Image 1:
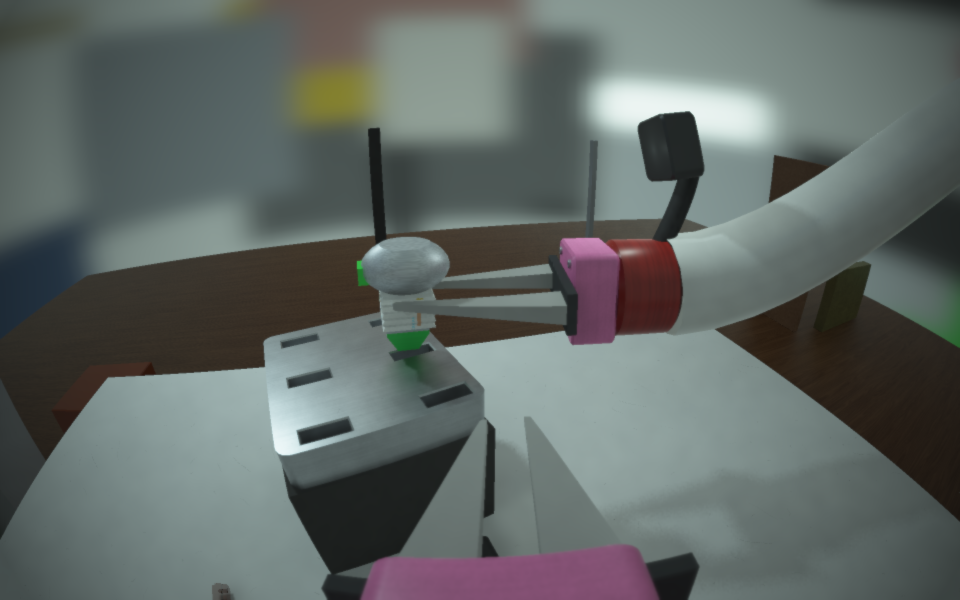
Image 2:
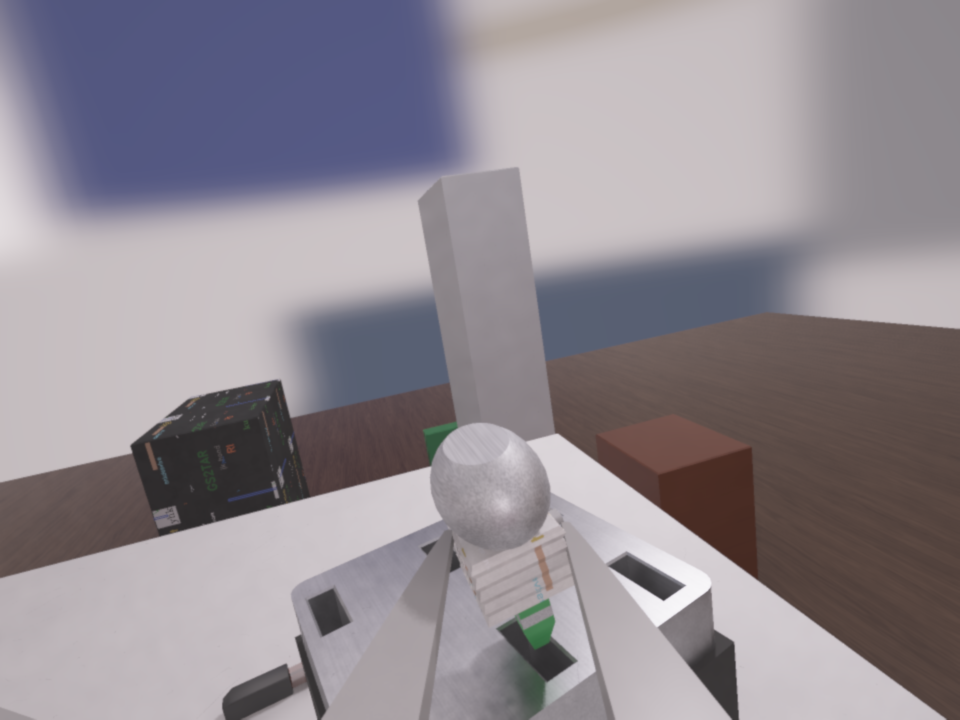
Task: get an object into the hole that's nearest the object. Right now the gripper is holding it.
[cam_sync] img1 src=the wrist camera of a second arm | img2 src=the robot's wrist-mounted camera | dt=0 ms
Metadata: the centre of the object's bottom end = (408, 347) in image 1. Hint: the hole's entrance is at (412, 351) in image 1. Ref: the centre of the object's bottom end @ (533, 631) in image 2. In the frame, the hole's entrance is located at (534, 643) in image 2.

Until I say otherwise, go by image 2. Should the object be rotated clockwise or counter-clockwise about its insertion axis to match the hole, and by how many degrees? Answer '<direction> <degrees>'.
counter-clockwise 13.6

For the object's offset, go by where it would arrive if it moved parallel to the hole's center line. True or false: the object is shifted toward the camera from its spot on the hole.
False

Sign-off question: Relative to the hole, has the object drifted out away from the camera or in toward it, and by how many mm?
Out away from the camera, 2.8 mm

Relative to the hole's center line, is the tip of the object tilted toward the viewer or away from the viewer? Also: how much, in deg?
Away, 4.4 deg

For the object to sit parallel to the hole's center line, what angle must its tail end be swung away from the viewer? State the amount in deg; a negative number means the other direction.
4.4

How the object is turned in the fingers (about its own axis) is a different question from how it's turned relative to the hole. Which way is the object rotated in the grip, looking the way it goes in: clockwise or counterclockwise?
counterclockwise

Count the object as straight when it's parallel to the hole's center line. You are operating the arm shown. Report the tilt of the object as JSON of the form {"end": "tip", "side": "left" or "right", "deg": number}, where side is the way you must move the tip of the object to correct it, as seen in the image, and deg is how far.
{"end": "tip", "side": "left", "deg": 6.6}

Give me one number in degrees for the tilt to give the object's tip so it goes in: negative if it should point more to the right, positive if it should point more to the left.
+6.6°

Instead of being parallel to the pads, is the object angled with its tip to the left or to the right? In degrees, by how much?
Right, 10.1 deg
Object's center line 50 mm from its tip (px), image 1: (405, 284)
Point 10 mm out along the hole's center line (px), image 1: (410, 338)
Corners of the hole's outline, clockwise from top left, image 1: (389, 352), (428, 342), (434, 349), (395, 360)
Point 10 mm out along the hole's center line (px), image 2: (530, 619)
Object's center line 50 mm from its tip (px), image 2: (498, 516)
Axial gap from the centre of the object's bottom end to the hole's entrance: 2.6 mm
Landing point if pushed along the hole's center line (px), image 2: (534, 637)
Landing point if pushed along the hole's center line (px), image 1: (408, 350)

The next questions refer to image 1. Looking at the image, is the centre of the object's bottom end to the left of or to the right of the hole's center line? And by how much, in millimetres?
Left, 2.7 mm
